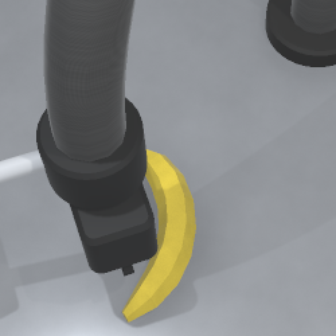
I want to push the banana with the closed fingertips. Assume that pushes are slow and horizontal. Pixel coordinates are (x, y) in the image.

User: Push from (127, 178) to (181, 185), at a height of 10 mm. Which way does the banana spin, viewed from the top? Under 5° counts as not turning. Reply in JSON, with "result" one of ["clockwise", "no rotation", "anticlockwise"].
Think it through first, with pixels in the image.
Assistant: In the image, it goes mostly right.
The center of mass is at (166, 227).
The push's line passes above the center of mass.
Pushing right, above the center of mass, turns it clockwise.
Answer: {"result": "clockwise"}
